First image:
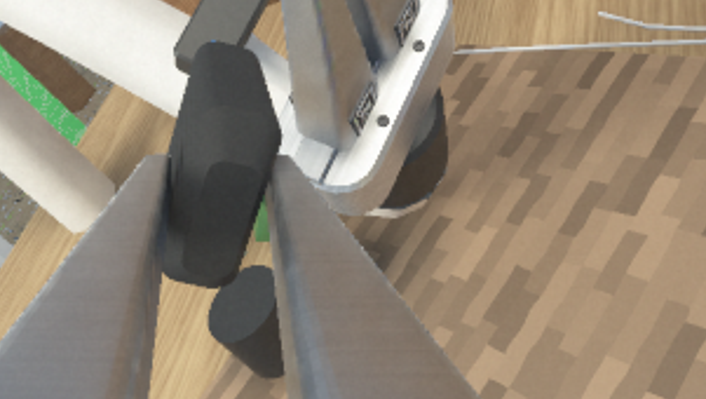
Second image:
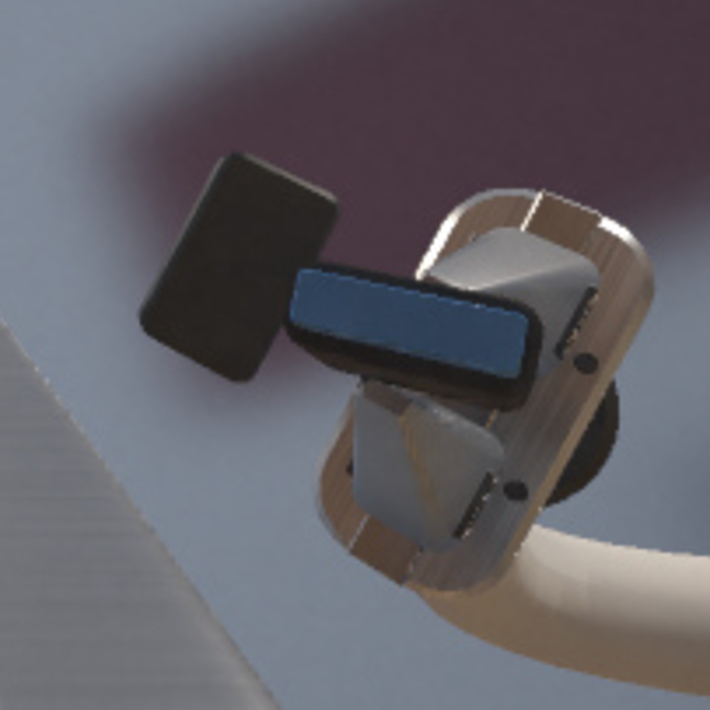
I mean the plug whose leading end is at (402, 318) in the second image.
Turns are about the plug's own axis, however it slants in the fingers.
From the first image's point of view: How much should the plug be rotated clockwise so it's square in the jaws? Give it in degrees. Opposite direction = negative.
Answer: -16
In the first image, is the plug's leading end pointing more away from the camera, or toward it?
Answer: away
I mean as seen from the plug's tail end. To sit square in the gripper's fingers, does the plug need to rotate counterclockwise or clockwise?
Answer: counterclockwise
